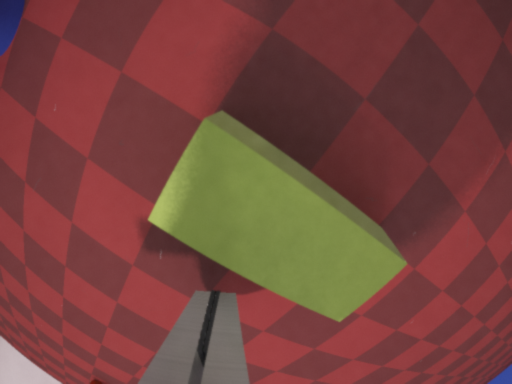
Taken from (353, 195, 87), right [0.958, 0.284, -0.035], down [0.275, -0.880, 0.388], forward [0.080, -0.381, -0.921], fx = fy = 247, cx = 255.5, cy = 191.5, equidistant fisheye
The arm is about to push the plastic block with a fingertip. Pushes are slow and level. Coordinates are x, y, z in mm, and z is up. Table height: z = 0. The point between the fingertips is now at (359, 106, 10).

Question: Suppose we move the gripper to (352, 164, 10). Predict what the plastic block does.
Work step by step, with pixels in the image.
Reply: The push goes from (217, 301) to (234, 185).
In the image, it goes mostly up.
The center of mass is at (287, 227). Projected to the push's height, it's at (287, 222).
The push's line passes left of the center of mass.
Pushing up, left of the center of mass, turns it clockwise.
Answer: It slides, and turns clockwise by about 40° (seen from above).
